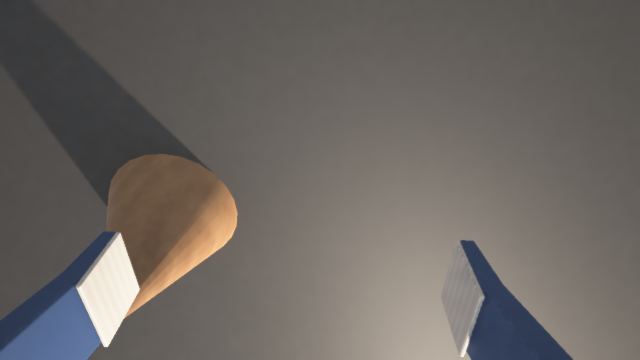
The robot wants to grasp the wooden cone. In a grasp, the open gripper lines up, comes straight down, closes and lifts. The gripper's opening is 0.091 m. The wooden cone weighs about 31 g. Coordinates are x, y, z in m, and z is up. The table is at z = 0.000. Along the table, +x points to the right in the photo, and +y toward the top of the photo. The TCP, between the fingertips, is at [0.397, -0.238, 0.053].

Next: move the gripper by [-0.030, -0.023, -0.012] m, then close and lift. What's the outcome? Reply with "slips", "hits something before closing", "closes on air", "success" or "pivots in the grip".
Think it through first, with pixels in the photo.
Open fingertips: [79, 284] and [340, 291]
Their height above the table: 0.041 m
Way in: clear.
The fingers overlap it by 0.019 m from their tips.
Width at the pads: 0.019 m
Once gripped, the pads press on it about 25° from head-on.
Weight: about 31 g
Center of mass: [160, 233], 0.000 m horizontally from the middle of where it's gripped
The pads can hold that.
Answer: success
